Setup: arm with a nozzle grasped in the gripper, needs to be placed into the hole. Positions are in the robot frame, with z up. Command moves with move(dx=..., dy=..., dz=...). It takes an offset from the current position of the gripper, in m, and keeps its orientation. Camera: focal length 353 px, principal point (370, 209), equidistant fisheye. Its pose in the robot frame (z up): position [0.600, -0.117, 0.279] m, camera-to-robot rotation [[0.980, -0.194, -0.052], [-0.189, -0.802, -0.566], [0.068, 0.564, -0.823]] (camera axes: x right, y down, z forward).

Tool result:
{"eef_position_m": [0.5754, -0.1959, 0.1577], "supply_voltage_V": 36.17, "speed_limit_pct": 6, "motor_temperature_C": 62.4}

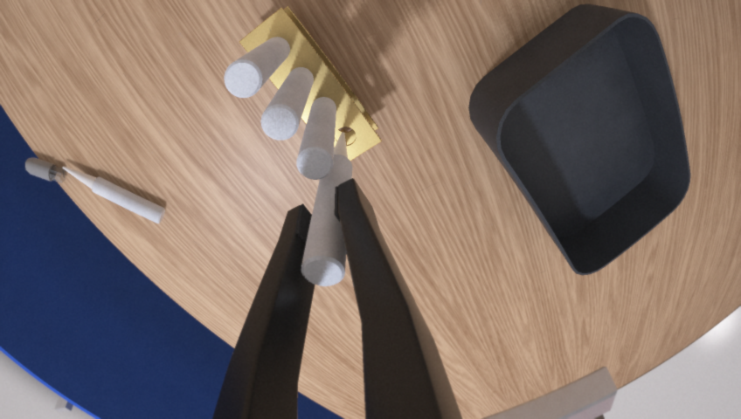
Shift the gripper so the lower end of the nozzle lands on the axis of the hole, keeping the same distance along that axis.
move(dx=0.0011, dy=-0.0028, dz=0.0000)
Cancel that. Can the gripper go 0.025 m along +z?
move(dx=0.0000, dy=0.0000, dz=0.0250)
